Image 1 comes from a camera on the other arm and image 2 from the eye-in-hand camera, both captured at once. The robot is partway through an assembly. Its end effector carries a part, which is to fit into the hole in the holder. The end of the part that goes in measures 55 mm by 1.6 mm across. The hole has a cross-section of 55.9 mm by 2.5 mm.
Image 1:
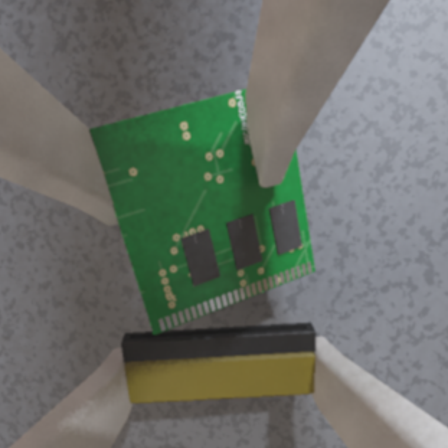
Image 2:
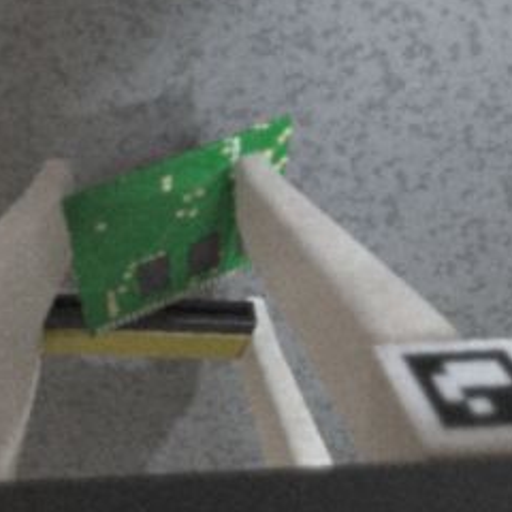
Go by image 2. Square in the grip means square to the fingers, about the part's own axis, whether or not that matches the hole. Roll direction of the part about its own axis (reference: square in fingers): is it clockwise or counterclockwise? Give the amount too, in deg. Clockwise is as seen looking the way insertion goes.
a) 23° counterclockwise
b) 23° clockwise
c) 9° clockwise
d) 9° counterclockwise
a

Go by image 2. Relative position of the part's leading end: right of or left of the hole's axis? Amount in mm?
7.2 mm right

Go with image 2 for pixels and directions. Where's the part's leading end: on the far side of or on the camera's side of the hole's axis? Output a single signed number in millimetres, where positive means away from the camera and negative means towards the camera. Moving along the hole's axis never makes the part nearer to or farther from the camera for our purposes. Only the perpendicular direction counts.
-0.2

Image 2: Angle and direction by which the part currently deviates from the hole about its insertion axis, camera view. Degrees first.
23° counterclockwise

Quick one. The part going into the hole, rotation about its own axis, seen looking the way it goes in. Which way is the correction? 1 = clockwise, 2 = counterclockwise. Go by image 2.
1

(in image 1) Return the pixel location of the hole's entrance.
[217, 331]

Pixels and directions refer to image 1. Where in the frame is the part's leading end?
[238, 301]

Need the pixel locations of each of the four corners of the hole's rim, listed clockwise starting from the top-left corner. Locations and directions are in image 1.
[130, 335], [305, 325], [307, 328], [129, 338]

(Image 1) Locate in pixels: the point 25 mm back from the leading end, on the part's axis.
[219, 221]

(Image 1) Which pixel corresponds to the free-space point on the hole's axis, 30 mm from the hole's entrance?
[212, 239]

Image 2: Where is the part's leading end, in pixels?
[182, 295]

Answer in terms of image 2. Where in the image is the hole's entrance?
[152, 307]

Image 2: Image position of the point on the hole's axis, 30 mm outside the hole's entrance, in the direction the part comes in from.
[168, 247]

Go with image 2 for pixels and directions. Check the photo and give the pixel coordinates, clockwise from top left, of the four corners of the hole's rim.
[53, 299], [247, 307], [248, 315], [52, 307]

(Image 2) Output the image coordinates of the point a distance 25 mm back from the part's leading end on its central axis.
[182, 241]

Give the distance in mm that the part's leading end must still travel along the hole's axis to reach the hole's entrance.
11.1 mm

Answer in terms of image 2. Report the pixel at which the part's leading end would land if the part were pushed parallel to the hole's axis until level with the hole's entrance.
[176, 316]

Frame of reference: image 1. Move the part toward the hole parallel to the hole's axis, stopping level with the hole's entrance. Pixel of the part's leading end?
[239, 334]
